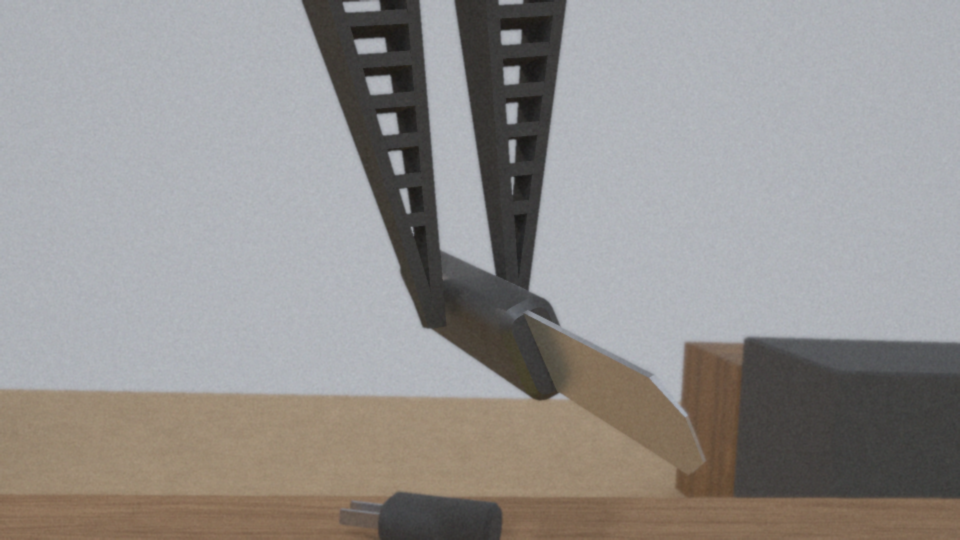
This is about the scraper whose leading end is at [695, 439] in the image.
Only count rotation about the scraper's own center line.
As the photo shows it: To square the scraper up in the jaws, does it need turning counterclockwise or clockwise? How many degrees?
21 degrees clockwise
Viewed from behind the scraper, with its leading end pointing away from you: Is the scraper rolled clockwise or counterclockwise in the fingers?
Clockwise
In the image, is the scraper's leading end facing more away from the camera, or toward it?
Toward
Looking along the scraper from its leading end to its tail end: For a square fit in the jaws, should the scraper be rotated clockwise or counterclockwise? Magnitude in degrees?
21 degrees clockwise
